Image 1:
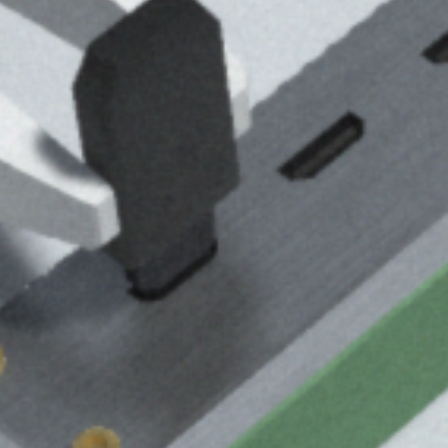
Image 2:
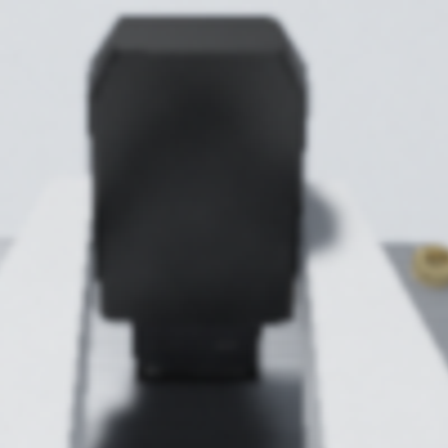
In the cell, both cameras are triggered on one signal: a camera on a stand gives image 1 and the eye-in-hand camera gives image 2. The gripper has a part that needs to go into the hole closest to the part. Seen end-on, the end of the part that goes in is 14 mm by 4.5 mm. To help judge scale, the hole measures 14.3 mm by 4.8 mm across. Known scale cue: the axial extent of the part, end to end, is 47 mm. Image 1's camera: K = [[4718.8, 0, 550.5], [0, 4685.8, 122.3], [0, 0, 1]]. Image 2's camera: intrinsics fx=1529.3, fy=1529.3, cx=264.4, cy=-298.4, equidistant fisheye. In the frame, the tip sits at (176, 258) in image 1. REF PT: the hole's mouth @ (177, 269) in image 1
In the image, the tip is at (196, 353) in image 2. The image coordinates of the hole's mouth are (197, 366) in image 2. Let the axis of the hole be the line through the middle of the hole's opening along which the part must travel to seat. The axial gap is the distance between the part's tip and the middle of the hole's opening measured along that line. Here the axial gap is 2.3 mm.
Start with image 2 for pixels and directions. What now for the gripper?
It's lined up and straight, so push it straight in.
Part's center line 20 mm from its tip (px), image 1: (162, 161)
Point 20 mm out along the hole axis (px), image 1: (162, 172)
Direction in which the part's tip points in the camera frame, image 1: [0.03, 0.65, 0.76]
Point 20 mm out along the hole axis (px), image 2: (197, 248)
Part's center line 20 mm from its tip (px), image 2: (197, 233)
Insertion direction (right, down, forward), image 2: [-0.03, 0.88, 0.47]
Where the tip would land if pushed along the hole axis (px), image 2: (196, 365)
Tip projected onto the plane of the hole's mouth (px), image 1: (177, 269)
